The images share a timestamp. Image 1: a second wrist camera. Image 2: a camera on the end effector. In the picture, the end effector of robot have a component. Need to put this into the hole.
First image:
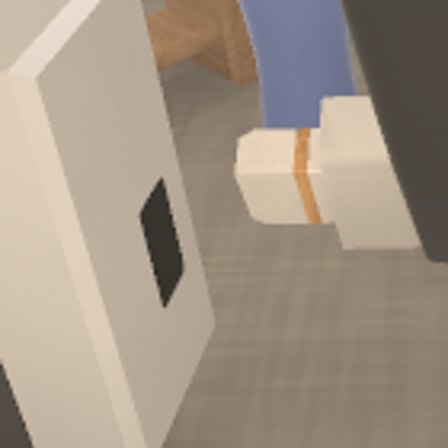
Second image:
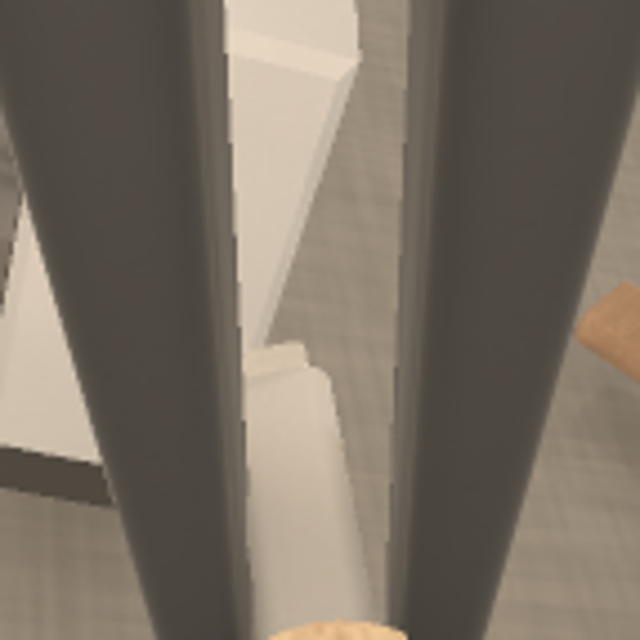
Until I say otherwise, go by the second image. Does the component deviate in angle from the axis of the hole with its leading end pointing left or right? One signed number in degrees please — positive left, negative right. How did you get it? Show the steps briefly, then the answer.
Leading end at (281, 385)
20 mm back along its center line: (309, 560)
If it were straight, that would be at (281, 554)
The difference has a component of 28.8 px right
At about 12.84 px/mm, that's 28.8 / 12.84 = 2.2 mm
Its back end leans asin(2.2 / 20) = 6° that way, so its leading end points left
So: 6

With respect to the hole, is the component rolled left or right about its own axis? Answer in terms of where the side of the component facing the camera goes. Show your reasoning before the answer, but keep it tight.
Across its leading end, its midline runs from (255, 390) to (306, 380)
Matched to the hole, that would run from (256, 382) to (305, 388)
So it's rolled about 24° left
So: Left

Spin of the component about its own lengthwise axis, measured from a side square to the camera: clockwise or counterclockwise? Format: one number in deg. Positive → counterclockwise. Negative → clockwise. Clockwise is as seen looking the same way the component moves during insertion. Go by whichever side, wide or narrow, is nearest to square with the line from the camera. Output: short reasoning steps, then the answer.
Across its leading end, its midline runs from (255, 390) to (306, 380)
Square to the camera, that would run from (255, 389) to (306, 381)
So it's rolled about 2° counterclockwise
So: 2

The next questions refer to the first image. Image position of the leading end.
(245, 179)

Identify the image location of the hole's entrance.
(163, 243)

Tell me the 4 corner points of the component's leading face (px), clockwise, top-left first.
(238, 137), (256, 183), (252, 218), (234, 174)

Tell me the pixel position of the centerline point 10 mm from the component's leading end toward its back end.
(341, 176)

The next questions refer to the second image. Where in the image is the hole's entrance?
(171, 328)

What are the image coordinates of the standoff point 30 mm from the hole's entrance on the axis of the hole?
(153, 581)

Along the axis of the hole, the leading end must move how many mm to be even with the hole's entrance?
5.8 mm

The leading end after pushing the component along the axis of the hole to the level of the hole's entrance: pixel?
(280, 342)

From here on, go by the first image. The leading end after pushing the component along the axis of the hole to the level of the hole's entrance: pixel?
(192, 177)
